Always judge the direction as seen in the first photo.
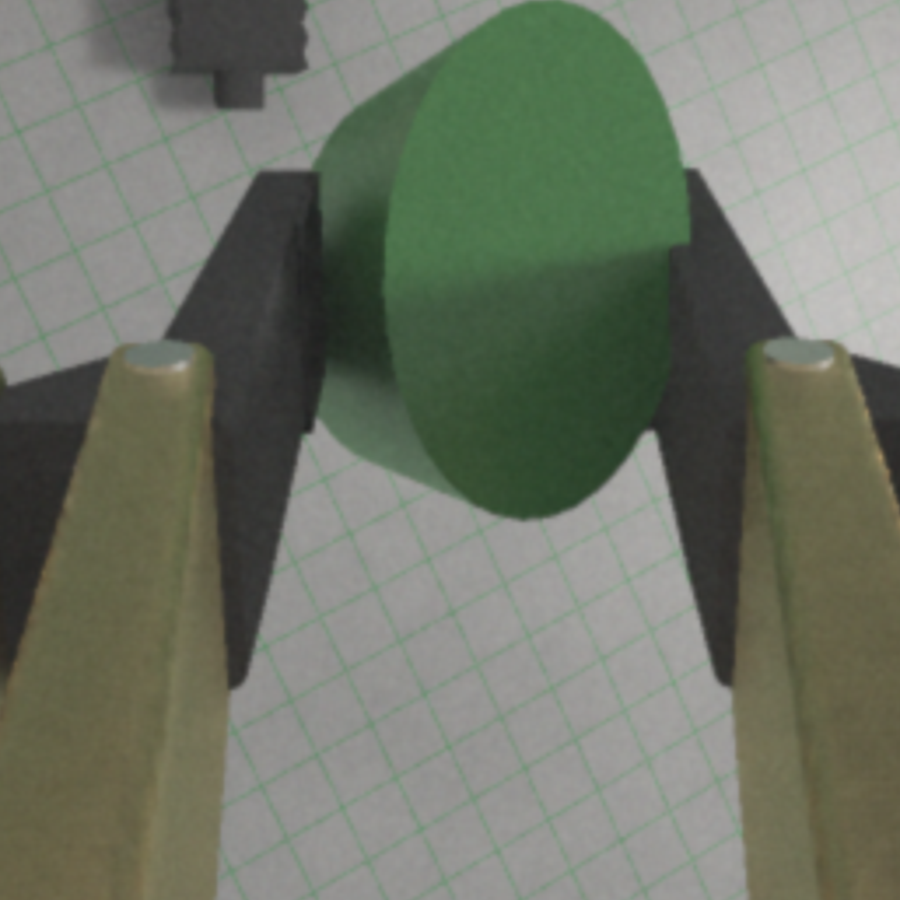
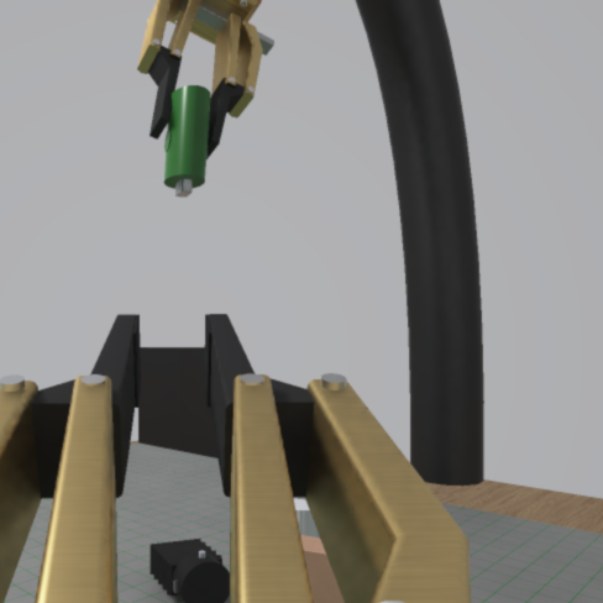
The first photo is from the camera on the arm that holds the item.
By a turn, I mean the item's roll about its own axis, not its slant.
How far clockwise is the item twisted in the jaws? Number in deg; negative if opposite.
4

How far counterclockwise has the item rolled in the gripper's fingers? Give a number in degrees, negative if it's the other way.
-4
